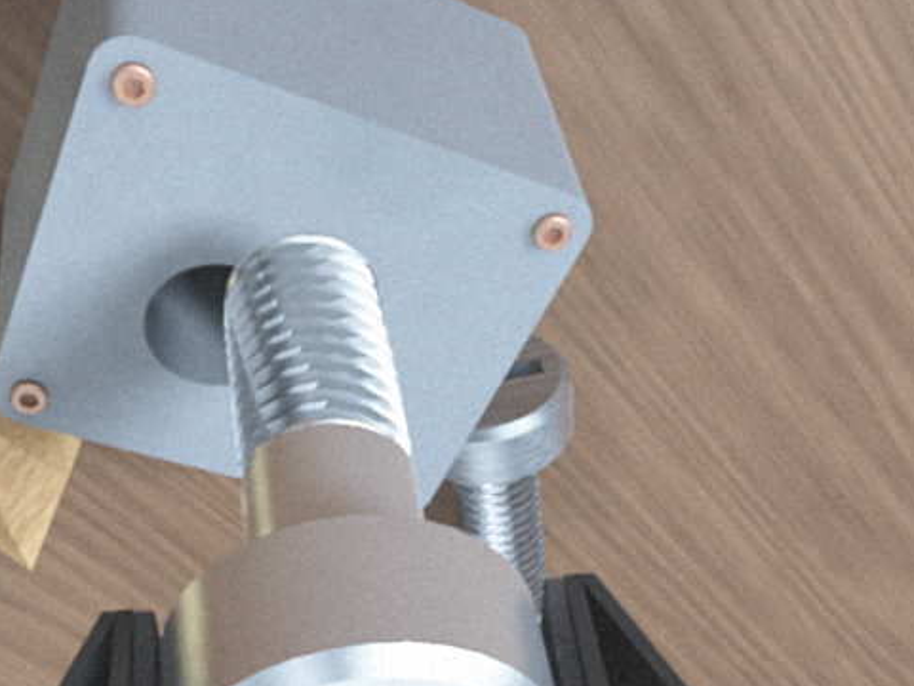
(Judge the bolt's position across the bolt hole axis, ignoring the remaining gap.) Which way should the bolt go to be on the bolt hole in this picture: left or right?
left

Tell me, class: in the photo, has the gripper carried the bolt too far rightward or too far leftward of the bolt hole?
It has carried it too far rightward.

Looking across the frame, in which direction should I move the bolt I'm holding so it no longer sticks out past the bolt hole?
To the left.

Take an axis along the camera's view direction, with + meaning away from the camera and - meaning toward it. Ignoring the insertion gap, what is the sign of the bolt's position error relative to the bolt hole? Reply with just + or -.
-

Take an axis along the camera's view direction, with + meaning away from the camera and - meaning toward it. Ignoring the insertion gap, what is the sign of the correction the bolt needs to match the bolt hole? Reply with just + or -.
+

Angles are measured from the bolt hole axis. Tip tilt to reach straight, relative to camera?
1.8° away from the camera.
